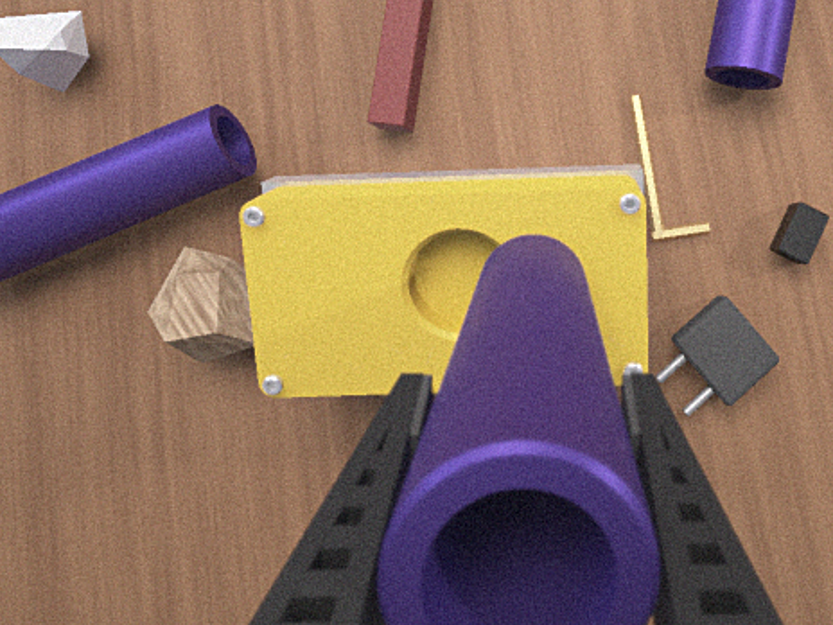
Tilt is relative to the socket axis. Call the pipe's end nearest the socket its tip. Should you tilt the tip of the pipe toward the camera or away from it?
toward

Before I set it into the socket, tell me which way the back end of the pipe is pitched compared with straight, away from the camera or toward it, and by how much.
Toward the camera by 6°

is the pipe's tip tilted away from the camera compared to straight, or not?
yes

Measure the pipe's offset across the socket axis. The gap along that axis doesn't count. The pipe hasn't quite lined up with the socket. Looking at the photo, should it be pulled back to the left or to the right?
It should be pulled back to the left.

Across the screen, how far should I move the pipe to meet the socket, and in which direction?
24 mm to the left

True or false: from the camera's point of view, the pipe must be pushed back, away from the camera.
True
